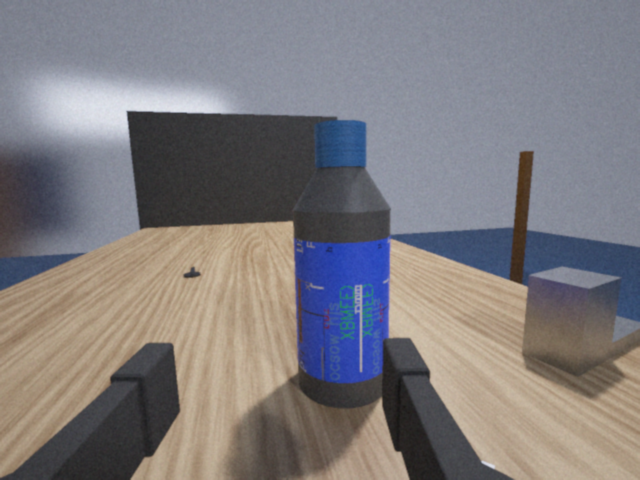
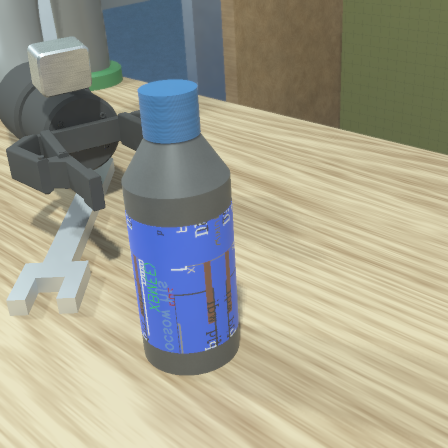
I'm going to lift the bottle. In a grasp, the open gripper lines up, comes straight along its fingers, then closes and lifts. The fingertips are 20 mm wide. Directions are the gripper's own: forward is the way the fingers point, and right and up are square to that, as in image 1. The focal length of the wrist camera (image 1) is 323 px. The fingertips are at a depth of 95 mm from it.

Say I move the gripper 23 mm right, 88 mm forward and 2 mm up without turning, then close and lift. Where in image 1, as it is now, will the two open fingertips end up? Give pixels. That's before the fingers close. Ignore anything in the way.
[286, 282] and [393, 280]

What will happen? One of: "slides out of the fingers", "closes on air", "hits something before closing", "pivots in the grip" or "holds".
holds

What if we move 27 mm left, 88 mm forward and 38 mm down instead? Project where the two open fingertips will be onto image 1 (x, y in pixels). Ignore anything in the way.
[201, 350] and [305, 348]

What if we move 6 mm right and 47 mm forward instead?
[238, 314] and [375, 311]

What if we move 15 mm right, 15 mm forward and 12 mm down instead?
[244, 383] and [418, 380]

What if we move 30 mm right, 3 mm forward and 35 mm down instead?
[284, 471] and [471, 468]

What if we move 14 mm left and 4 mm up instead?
[129, 366] and [335, 362]

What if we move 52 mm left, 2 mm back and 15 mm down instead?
[1, 432] and [205, 428]

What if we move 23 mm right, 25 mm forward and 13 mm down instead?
[271, 368] and [431, 365]
